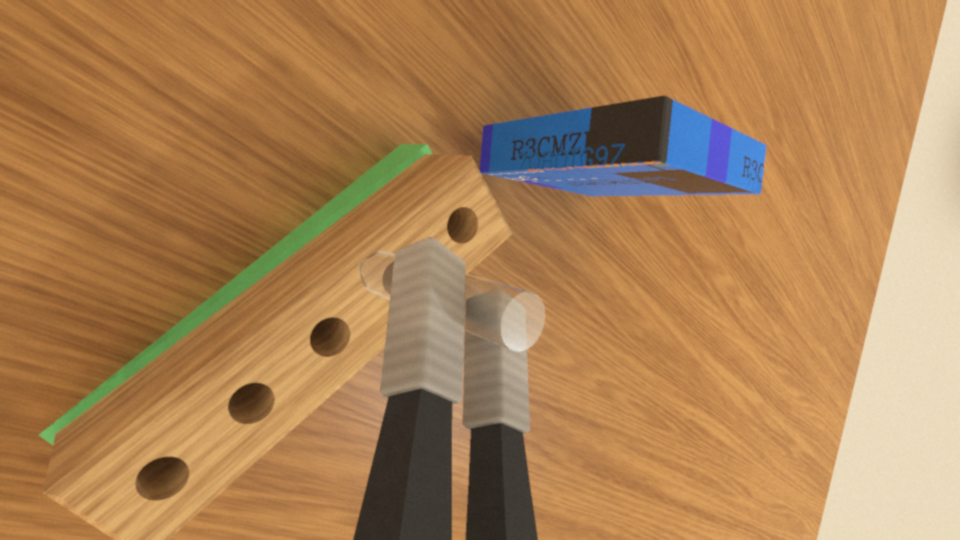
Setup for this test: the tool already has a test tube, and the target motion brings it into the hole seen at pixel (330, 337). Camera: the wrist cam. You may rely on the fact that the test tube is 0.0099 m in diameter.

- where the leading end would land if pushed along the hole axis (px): [348, 259]
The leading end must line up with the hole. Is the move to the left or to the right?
left
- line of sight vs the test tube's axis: 28.8 deg
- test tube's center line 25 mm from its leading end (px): [419, 285]
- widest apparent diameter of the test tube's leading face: 10 px
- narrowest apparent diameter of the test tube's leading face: 9 px
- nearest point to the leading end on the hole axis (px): [343, 348]
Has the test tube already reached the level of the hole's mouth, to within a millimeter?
no
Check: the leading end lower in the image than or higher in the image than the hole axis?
higher
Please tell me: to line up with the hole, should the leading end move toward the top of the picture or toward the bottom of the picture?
down
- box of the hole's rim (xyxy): [309, 317, 350, 356]
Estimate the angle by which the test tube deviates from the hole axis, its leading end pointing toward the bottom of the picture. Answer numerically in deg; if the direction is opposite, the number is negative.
0.7
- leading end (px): [362, 266]
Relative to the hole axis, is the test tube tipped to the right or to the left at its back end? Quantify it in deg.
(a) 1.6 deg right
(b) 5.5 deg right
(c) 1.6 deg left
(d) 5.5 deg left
b
